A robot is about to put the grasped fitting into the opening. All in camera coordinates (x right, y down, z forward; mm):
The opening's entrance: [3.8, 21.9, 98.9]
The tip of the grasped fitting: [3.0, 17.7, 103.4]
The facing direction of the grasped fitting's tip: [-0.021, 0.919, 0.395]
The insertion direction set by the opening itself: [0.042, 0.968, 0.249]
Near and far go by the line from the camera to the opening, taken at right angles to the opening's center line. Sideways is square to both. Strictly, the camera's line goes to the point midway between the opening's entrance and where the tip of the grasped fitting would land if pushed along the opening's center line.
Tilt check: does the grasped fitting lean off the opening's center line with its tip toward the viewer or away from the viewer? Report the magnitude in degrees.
away, 9 deg
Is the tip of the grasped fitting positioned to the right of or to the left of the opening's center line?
left
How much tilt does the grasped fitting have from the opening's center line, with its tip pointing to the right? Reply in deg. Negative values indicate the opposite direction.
-4
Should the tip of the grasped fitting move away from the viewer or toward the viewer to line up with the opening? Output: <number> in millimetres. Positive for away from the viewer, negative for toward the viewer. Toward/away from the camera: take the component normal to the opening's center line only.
-5.4
